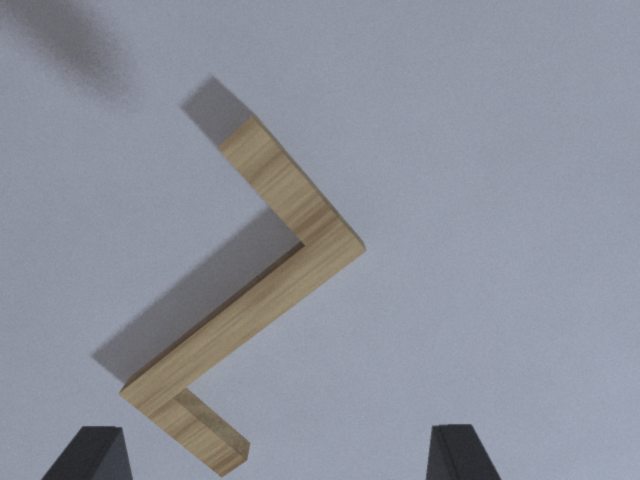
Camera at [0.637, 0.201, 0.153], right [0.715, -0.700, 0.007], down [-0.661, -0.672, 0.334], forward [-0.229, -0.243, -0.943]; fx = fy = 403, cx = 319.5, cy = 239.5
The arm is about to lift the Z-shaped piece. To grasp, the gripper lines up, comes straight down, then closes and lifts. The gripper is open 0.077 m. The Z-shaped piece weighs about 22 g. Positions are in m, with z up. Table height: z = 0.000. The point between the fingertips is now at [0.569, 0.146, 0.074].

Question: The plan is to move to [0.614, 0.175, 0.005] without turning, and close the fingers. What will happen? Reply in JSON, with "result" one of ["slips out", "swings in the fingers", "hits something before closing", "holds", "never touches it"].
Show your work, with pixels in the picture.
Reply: Open fingertips: [220, 195] and [425, 195]
Their height above the table: 0.005 m
Way in: clear.
The fingers overlap it by 0.005 m from their tips.
Width at the pads: 0.032 m
Once gripped, the pads press on it head-on.
Weight: about 22 g
Center of mass: [236, 320], 0.059 m horizontally from the middle of where it's gripped
The pads can hold that.
Answer: {"result": "holds"}

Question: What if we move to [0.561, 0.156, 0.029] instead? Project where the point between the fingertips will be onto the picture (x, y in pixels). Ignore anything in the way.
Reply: [255, 347]

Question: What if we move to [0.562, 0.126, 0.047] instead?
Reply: [314, 430]
